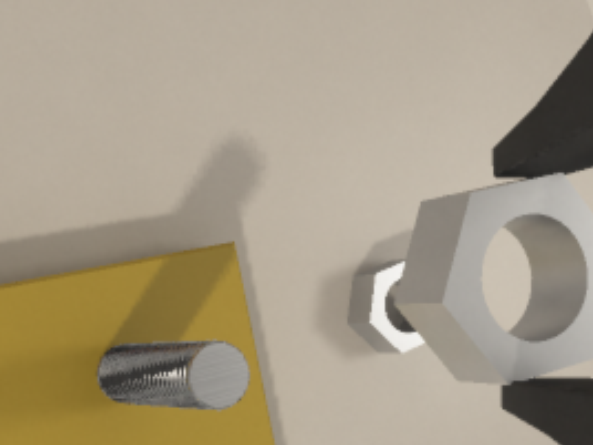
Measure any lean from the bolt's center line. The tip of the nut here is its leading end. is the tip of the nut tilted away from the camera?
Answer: yes

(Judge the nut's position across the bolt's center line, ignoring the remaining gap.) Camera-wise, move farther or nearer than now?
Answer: Farther

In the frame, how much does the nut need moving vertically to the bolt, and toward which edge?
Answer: 11.2 mm, toward the bottom edge

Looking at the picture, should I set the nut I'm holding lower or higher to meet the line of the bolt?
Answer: lower

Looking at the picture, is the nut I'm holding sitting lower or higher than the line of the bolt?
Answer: higher
